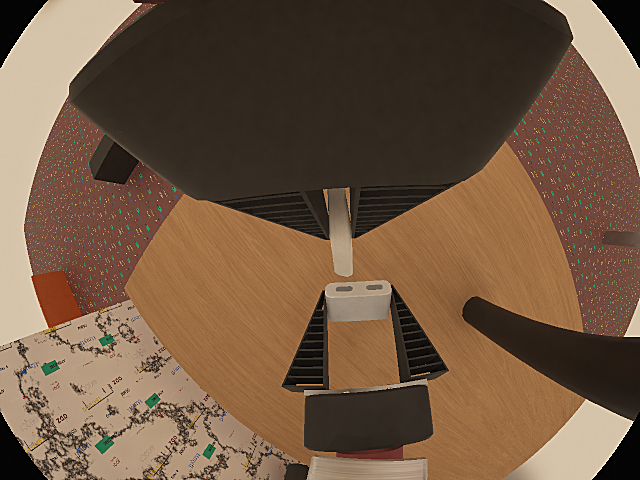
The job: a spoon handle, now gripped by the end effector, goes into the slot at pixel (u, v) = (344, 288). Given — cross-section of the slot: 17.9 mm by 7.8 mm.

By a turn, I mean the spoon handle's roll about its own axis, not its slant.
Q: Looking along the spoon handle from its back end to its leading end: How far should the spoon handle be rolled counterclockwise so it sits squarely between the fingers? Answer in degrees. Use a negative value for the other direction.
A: 17
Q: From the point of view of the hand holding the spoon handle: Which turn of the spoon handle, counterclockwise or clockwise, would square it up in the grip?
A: counterclockwise
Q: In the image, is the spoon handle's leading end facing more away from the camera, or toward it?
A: away
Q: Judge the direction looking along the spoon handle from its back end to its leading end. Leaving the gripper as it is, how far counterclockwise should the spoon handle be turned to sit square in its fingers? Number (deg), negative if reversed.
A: 17
